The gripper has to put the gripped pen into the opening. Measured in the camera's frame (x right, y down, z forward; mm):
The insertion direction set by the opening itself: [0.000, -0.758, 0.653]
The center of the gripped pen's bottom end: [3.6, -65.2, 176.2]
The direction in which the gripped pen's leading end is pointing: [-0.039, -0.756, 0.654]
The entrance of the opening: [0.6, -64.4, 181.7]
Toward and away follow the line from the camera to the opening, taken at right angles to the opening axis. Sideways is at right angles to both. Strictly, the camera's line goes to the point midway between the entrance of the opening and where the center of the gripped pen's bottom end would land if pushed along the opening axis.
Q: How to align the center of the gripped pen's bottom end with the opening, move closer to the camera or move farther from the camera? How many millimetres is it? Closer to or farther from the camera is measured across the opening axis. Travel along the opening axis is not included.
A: 4.6 mm farther
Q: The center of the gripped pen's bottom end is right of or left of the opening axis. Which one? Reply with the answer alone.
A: Right
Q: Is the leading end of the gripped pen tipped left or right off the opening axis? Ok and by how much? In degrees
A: 2° left
